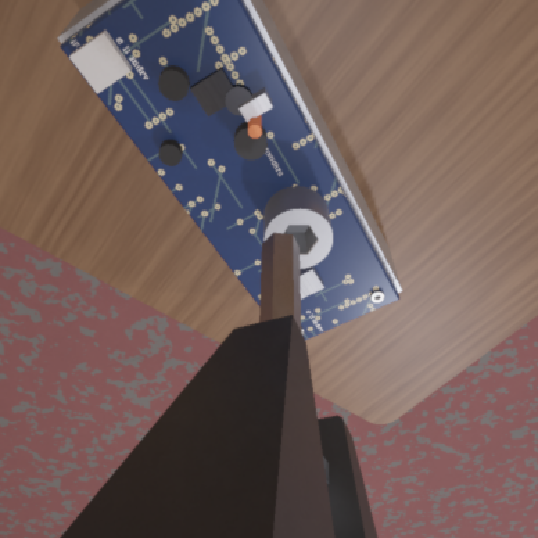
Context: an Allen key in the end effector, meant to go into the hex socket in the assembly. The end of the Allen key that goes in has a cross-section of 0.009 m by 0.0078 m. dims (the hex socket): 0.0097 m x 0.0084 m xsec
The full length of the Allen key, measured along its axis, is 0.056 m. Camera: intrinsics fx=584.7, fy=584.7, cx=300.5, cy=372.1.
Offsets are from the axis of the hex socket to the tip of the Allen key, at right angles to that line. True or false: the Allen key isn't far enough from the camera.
True
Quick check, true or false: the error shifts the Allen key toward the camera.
True
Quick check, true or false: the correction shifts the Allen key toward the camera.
False
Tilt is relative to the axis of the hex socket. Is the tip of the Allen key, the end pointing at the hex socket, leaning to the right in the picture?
Yes
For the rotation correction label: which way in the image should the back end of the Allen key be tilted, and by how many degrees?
Right, 3°
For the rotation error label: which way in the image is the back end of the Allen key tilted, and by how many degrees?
Left, 3°
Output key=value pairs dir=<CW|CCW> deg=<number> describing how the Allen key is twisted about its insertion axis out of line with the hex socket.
dir=CW deg=8
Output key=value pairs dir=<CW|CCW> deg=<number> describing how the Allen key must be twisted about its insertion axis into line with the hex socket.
dir=CCW deg=8
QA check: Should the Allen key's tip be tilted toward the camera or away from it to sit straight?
The tip should be tilted 10° away from the camera.
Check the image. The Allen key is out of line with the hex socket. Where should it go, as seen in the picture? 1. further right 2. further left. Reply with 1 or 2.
1
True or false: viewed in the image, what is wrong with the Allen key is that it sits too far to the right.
False
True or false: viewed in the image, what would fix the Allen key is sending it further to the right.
True
